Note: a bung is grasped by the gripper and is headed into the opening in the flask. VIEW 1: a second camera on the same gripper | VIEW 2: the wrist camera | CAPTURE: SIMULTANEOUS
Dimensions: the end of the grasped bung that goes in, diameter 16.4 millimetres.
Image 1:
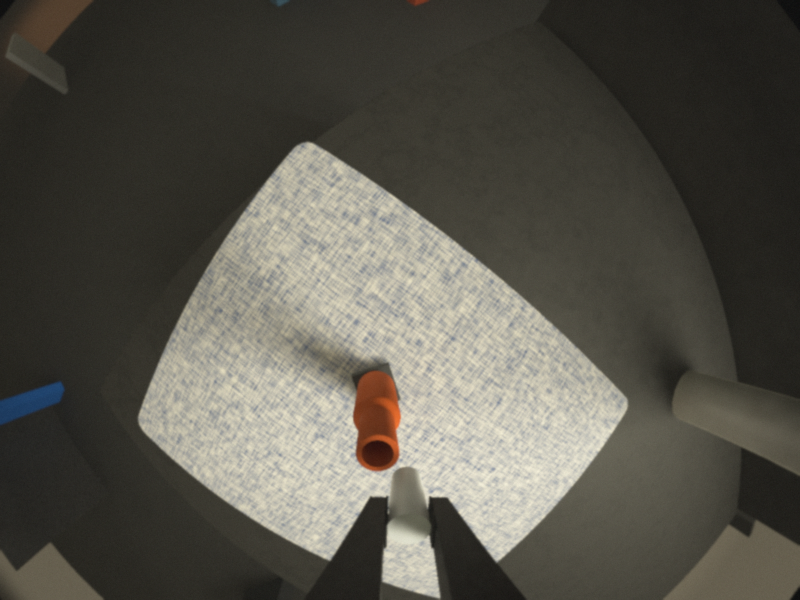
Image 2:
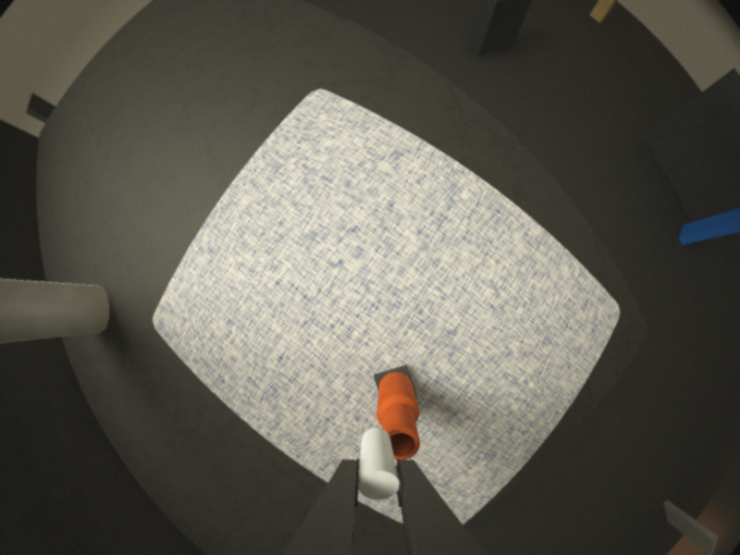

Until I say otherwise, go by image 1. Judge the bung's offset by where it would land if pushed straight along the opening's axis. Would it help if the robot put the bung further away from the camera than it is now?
No

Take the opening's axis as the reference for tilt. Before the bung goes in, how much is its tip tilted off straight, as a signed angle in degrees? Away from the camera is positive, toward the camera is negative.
+3.2°

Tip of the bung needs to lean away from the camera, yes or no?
No

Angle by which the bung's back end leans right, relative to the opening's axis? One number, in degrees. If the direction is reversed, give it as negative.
-3.8

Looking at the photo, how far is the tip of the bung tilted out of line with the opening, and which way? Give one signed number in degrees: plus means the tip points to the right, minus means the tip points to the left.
3.8°

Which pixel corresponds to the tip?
(406, 478)

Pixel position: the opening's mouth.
(377, 454)

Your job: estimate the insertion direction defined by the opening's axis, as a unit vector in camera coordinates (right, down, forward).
[-0.07, -0.05, 1.00]

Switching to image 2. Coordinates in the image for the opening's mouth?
(400, 445)

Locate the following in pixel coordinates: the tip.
(376, 439)

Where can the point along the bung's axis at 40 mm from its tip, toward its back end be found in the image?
(378, 484)

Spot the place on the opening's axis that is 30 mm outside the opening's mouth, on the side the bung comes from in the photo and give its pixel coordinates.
(402, 472)

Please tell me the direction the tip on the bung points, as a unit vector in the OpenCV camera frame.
[0.00, 0.00, 1.00]

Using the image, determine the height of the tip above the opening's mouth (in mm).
11 mm

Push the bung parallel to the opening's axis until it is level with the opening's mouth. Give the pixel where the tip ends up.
(376, 431)

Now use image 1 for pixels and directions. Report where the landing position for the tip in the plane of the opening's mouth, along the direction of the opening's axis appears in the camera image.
(404, 468)
